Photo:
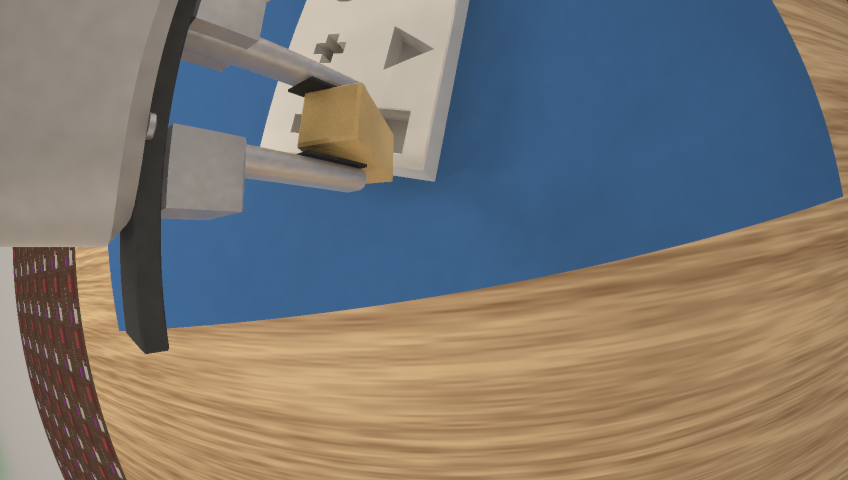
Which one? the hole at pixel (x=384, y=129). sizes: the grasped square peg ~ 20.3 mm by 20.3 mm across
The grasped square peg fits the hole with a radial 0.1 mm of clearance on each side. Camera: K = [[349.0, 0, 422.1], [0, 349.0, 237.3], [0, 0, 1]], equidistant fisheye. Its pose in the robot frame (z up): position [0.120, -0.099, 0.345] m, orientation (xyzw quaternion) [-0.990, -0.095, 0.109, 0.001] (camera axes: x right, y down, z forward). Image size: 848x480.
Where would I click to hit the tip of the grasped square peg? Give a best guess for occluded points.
[369, 161]
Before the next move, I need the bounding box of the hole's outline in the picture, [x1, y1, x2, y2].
[359, 107, 410, 153]
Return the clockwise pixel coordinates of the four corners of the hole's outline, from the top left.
[368, 107], [410, 110], [401, 153], [359, 148]
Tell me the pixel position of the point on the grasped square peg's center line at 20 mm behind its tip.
[351, 140]
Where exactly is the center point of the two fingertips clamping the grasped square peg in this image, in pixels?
[354, 136]
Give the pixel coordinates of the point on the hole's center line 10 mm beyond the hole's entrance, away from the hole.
[377, 122]
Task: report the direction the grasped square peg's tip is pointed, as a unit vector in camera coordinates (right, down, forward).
[0.19, 0.18, 0.97]
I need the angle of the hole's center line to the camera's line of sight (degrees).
27
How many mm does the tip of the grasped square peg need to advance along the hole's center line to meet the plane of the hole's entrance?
14.3 mm
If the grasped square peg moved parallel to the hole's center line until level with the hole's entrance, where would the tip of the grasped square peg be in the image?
[381, 168]
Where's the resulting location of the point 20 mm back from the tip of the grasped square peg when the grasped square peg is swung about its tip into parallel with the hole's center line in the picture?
[349, 148]
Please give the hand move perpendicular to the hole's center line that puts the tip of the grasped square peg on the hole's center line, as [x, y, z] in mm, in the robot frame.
[-2.4, 18.1, 0.0]
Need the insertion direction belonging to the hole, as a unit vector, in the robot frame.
[0.00, 0.00, -1.00]
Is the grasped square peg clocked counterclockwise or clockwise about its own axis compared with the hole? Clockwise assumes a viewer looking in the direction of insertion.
Counterclockwise
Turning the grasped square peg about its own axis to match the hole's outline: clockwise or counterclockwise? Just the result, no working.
Clockwise
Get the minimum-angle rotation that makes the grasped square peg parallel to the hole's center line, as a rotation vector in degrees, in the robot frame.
[9, 0, 0]
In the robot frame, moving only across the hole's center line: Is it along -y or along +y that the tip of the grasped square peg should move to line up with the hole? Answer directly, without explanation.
+y
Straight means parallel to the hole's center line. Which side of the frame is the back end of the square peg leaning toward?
Right
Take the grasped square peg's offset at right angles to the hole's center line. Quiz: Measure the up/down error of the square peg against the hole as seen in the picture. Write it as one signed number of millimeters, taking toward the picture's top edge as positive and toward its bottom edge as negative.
-18.2 mm
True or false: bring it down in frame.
False
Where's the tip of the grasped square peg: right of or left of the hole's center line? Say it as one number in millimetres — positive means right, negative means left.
-1.1
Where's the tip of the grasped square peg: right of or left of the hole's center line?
Left
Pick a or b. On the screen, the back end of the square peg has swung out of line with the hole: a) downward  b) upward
b
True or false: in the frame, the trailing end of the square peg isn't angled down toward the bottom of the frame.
True
